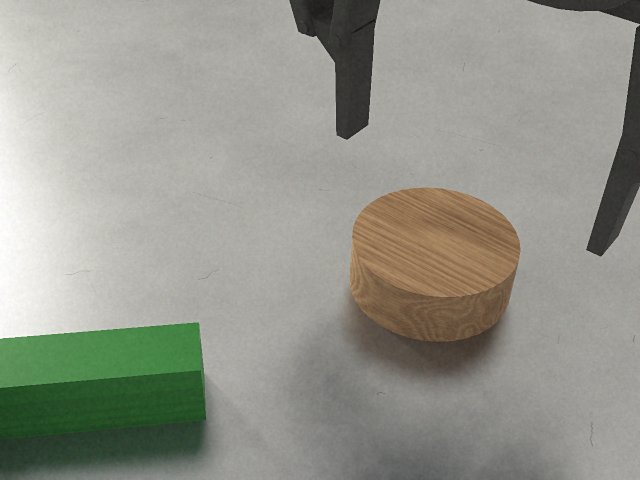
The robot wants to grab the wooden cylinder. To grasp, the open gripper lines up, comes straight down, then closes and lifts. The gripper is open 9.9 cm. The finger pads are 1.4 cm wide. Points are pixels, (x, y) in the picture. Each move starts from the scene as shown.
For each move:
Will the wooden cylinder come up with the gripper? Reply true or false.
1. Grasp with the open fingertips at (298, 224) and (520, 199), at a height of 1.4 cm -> false
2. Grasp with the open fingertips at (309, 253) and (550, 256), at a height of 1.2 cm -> true
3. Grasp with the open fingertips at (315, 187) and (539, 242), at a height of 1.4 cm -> false
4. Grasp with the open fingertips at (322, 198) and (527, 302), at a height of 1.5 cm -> true
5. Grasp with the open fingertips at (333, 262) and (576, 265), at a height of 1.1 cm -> true
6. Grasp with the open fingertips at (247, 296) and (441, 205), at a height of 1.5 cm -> false
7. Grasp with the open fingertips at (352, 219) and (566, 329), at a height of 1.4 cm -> true
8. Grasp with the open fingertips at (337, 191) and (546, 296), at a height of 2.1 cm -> true
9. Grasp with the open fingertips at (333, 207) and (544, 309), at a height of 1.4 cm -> true
